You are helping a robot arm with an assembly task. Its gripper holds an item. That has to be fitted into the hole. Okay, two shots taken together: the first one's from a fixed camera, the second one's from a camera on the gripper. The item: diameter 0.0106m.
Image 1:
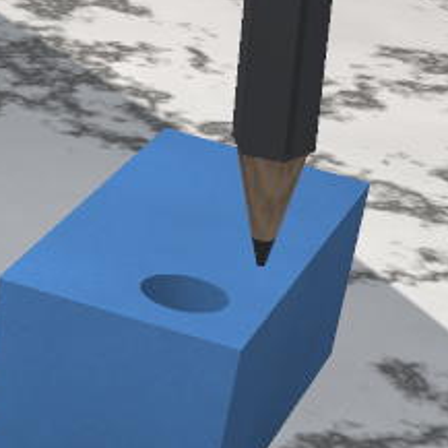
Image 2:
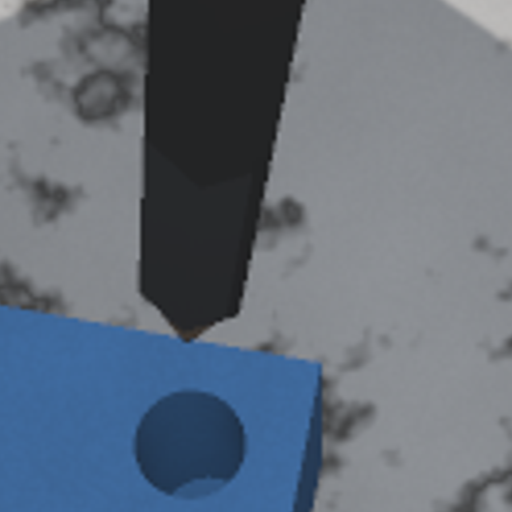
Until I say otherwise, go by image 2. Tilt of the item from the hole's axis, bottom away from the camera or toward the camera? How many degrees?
7° away
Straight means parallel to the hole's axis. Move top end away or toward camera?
away
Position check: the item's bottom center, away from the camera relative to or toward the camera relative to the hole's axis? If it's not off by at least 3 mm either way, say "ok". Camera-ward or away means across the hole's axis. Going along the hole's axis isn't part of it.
away
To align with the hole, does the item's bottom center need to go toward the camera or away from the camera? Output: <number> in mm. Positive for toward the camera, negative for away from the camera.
8.5
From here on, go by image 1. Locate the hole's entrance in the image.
(184, 293)
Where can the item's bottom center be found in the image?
(260, 264)
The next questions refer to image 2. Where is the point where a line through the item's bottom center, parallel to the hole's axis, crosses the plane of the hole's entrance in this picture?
(191, 362)
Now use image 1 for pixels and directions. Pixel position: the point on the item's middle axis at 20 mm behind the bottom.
(275, 121)
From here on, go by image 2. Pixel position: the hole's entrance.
(189, 444)
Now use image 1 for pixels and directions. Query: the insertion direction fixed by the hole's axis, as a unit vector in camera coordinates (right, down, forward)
[-0.13, 0.90, 0.41]
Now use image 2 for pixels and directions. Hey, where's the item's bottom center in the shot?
(186, 337)
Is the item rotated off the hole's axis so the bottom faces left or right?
left
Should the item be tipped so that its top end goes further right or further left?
left
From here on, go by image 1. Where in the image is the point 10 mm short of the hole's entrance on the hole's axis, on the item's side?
(198, 221)
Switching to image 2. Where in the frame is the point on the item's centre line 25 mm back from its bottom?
(198, 241)
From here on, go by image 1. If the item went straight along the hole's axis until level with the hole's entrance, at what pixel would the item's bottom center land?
(251, 308)
